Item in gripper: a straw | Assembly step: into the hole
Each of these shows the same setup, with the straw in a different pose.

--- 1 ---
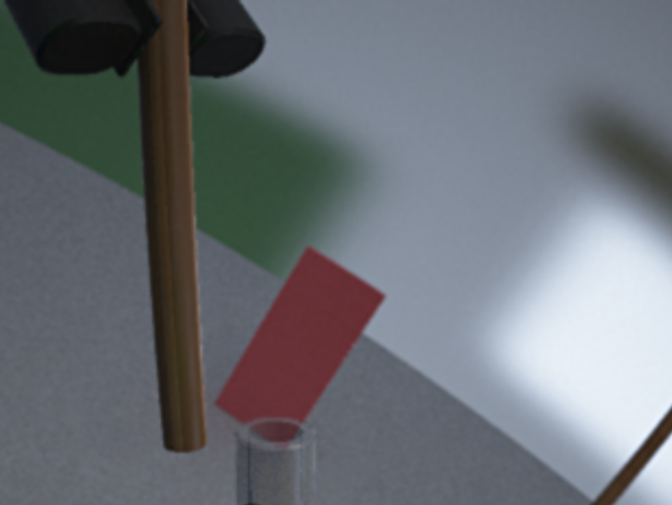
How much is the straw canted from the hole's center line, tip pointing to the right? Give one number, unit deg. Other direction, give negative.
1

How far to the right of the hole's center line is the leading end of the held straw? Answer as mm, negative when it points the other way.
-11.9

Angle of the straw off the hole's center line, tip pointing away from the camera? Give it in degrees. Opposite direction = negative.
0

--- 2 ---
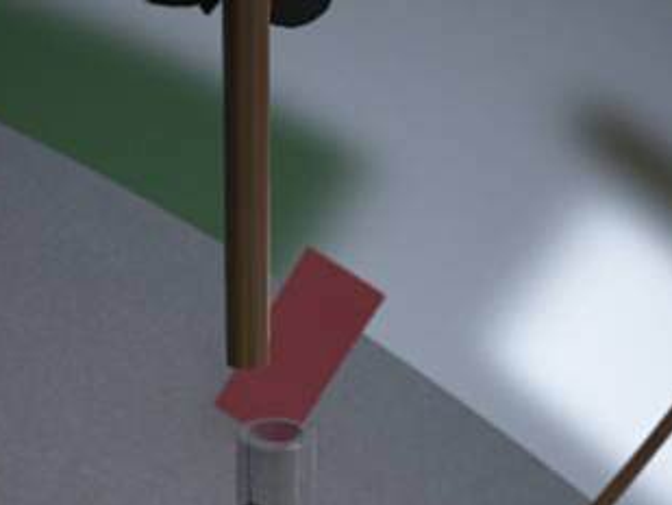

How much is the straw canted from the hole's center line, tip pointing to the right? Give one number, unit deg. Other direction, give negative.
0

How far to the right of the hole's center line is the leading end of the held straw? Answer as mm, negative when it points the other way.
-3.8

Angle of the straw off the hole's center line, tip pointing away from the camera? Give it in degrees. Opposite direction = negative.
0

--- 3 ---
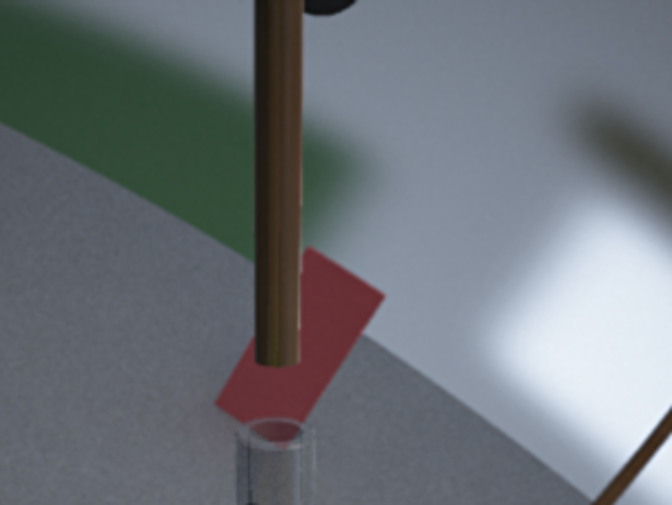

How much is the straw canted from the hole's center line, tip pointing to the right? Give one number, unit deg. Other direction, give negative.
0

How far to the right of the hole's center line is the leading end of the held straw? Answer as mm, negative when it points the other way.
0.0

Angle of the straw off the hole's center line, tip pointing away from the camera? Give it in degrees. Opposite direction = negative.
0

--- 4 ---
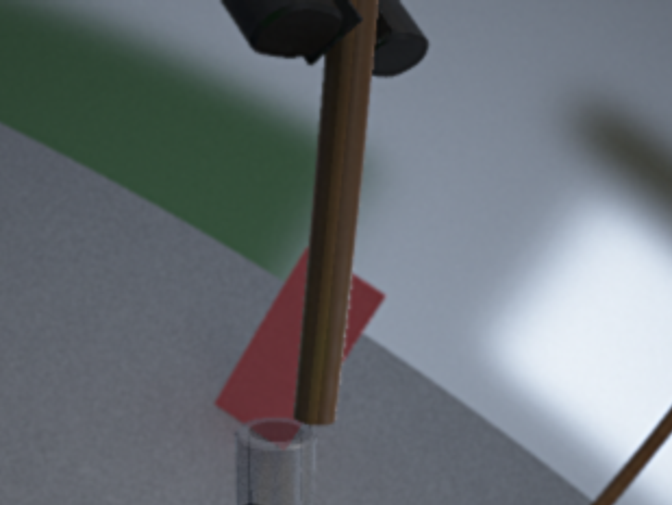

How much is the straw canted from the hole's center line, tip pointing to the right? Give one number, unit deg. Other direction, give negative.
-4

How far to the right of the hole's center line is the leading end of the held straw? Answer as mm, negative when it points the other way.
5.1

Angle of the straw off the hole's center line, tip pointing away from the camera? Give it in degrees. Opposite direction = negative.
0

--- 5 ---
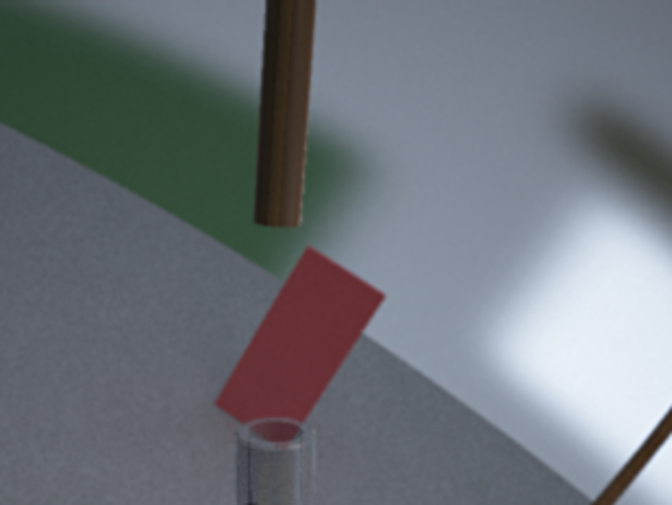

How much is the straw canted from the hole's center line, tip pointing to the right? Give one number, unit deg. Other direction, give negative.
-3

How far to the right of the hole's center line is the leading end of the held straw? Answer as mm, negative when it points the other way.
-0.1

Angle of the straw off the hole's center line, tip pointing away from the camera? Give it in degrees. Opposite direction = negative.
5

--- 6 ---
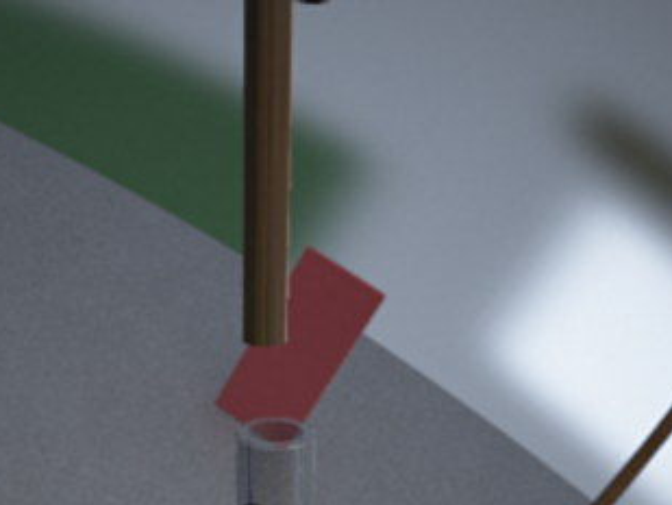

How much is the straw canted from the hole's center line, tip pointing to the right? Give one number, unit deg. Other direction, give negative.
0

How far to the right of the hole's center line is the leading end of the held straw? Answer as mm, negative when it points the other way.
-1.6

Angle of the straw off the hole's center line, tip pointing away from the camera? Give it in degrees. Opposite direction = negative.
-1

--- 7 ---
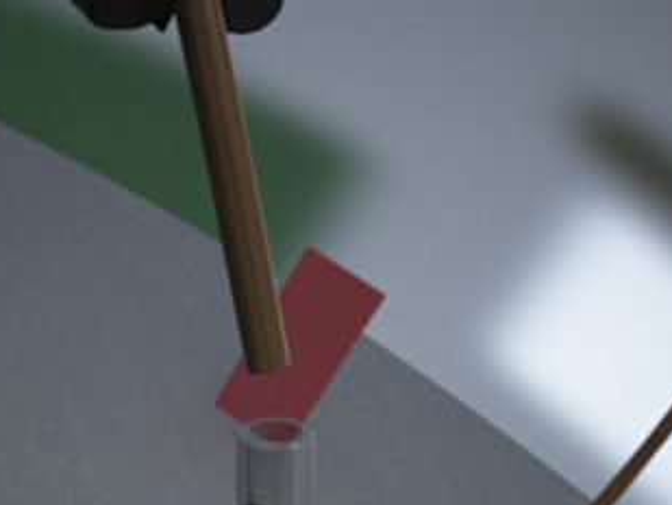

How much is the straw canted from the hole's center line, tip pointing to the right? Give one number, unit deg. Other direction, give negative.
11

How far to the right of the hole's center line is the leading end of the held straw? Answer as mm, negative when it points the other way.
-1.1

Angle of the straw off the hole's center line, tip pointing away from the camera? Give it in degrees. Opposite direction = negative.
-4

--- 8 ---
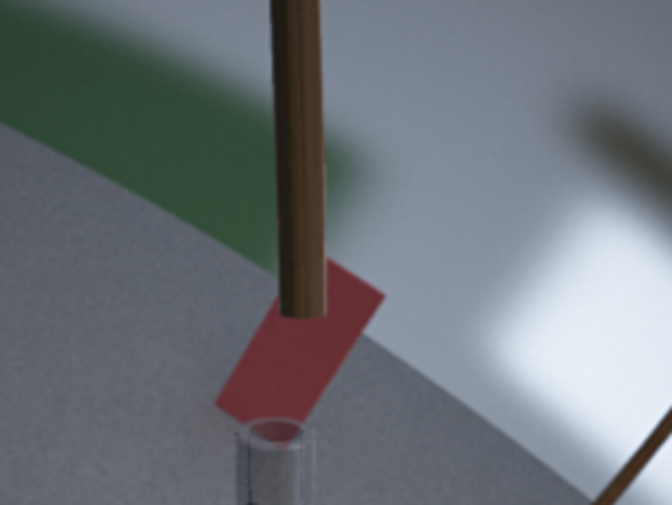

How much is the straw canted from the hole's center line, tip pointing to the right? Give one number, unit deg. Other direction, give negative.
2

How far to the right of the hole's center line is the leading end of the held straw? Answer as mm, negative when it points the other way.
3.2

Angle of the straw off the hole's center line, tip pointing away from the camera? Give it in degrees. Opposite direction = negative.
-1
